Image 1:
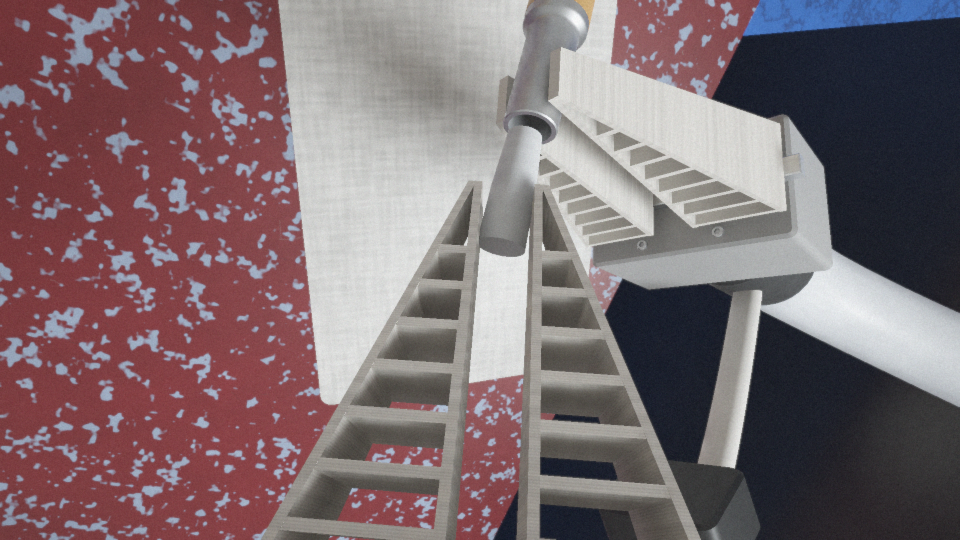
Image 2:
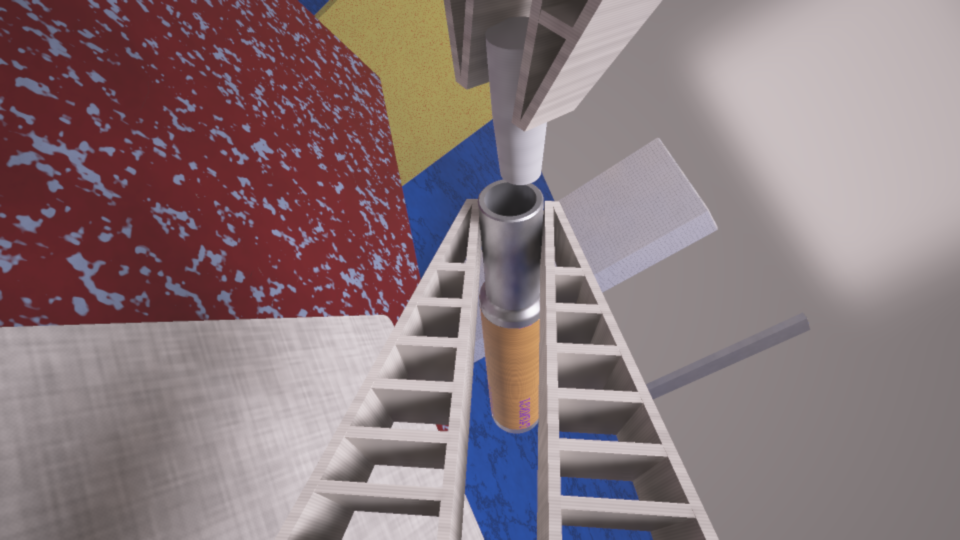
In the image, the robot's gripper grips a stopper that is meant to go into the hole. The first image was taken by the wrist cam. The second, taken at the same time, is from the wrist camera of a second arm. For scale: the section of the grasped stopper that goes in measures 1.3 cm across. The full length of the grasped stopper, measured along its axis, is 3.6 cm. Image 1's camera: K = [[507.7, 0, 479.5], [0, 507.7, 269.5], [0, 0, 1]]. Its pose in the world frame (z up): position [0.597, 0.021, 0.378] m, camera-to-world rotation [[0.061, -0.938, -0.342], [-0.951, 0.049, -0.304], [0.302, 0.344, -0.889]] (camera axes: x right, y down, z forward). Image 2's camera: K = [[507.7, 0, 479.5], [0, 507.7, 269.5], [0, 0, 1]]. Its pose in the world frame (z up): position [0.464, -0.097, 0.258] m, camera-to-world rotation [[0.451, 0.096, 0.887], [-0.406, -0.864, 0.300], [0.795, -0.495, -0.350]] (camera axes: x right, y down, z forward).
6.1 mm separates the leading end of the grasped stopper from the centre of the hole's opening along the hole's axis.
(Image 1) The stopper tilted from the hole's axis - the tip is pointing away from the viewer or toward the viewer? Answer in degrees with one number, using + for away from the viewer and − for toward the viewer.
-2
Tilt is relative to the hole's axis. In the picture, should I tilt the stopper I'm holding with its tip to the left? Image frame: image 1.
No
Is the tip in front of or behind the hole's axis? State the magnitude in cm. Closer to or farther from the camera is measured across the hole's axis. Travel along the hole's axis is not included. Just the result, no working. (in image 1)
In front, 0.44 cm
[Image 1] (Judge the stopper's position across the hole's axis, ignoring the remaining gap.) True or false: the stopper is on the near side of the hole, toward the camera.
True
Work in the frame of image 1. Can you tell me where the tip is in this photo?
(524, 136)
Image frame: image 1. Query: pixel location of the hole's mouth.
(529, 129)
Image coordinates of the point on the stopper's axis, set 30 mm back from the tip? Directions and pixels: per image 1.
(505, 226)
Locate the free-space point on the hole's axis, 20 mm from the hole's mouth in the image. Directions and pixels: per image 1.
(515, 184)
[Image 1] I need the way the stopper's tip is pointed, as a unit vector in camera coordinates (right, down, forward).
[0.21, -0.93, 0.30]
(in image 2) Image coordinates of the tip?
(520, 171)
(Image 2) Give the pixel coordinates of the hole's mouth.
(510, 198)
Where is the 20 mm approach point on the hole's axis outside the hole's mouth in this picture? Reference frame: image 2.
(508, 133)
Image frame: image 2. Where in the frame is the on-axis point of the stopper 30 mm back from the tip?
(519, 62)
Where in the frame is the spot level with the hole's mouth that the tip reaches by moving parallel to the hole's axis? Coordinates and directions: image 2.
(520, 189)
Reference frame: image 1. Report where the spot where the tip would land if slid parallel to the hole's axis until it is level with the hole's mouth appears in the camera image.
(528, 119)
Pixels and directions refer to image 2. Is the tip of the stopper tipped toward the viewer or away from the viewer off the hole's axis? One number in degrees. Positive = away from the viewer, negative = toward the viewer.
+2
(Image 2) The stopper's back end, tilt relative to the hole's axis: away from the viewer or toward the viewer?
Toward
